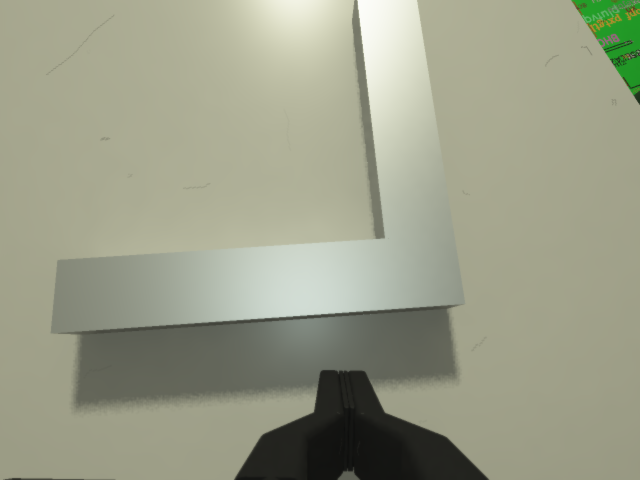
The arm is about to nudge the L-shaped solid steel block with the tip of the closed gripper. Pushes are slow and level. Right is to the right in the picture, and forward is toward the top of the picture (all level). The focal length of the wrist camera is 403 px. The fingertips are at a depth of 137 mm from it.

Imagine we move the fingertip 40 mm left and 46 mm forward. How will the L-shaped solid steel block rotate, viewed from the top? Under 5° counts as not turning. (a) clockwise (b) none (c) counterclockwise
a

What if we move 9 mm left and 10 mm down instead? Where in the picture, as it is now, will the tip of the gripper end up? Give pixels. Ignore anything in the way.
[314, 393]
